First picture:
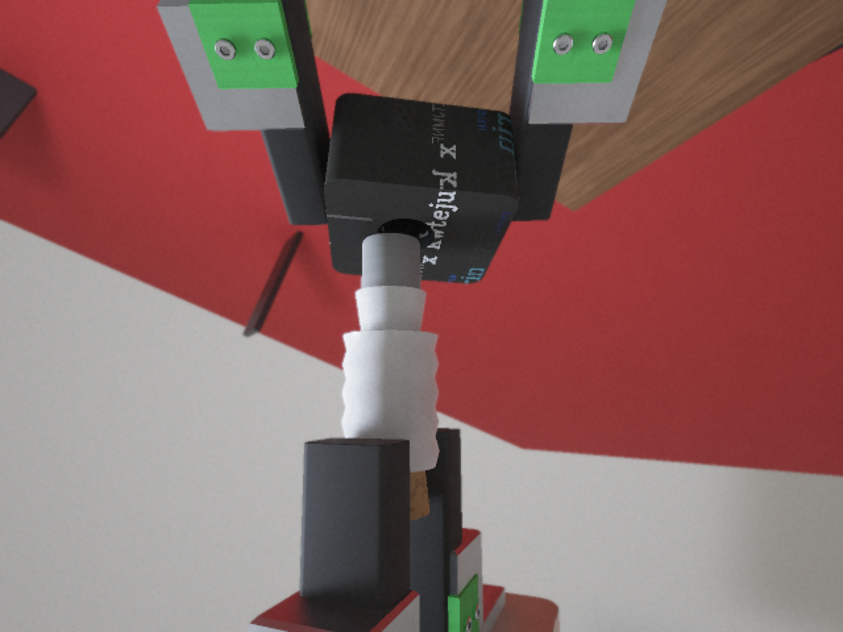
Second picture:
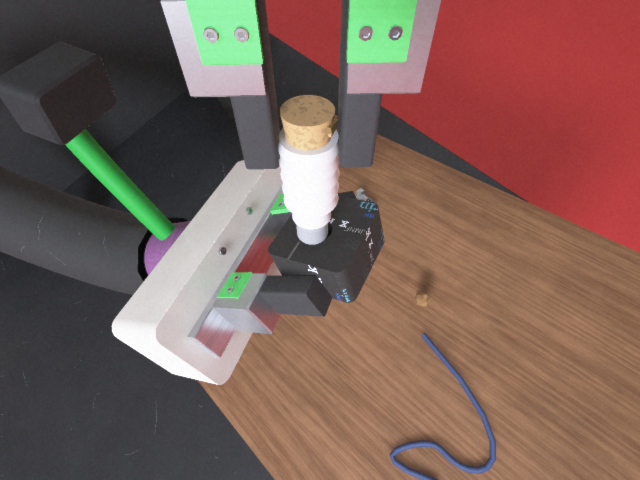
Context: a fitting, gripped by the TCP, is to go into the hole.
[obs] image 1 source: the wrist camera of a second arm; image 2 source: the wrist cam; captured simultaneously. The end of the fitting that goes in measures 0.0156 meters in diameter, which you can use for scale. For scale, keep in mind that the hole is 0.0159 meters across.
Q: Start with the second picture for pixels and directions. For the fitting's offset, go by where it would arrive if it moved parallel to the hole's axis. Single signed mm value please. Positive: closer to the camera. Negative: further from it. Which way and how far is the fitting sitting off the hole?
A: 2.6
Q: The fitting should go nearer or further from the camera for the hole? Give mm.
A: Further, 2.6 mm.
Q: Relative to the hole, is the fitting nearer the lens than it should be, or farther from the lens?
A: Nearer
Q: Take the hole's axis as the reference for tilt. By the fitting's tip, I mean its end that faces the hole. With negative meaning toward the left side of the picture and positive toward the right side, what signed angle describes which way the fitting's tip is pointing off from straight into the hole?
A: -12°
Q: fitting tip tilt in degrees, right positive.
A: -12
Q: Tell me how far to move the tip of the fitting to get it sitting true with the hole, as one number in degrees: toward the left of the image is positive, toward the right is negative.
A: -12°
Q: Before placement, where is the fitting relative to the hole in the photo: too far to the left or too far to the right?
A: It's too far to the left.
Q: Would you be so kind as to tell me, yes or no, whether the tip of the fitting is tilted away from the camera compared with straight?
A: Yes
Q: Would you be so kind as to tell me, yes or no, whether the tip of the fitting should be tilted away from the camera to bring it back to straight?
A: No
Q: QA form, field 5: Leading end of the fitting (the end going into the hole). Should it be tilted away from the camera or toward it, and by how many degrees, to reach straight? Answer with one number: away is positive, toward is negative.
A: -8°
